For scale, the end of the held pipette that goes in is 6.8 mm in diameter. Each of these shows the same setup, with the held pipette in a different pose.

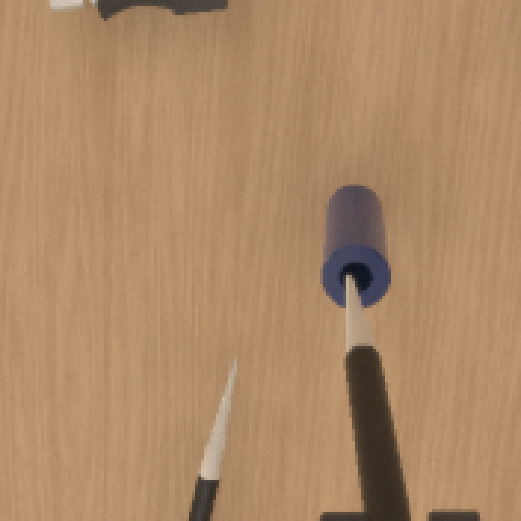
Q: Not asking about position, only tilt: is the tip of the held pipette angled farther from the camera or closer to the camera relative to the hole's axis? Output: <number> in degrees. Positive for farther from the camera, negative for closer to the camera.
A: -4
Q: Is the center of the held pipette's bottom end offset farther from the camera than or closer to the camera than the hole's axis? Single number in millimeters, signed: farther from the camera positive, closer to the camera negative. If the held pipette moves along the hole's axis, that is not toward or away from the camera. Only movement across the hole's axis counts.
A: 0.0
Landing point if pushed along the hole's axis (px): [349, 277]

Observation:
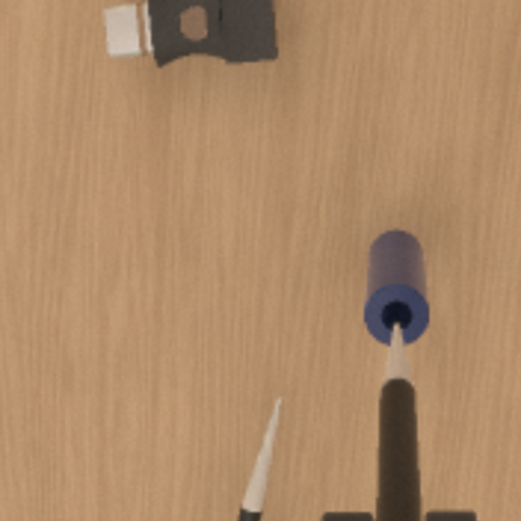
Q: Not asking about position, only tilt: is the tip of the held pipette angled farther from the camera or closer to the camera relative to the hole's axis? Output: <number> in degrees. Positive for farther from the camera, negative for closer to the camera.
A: 0
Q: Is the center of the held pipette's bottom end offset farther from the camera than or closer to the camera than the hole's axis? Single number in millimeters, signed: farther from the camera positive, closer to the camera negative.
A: 0.0
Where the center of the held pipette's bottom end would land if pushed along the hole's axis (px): [396, 316]

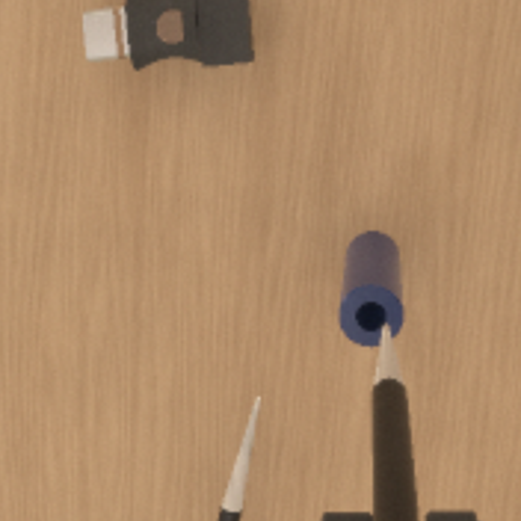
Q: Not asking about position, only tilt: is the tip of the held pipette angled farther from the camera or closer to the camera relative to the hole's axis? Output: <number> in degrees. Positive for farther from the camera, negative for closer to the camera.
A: 0
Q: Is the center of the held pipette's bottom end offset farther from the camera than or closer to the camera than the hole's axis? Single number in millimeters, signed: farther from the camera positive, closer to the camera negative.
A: -0.5
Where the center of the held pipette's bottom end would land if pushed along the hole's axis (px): [385, 315]

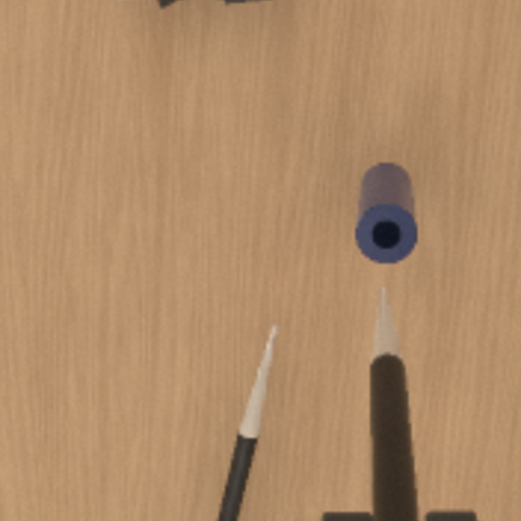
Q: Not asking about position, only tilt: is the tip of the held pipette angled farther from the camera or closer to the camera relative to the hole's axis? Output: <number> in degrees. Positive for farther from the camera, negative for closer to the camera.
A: -4
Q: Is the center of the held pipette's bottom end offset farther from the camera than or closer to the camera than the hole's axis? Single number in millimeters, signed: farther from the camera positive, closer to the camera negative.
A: 6.0
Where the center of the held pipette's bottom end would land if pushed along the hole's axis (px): [383, 256]
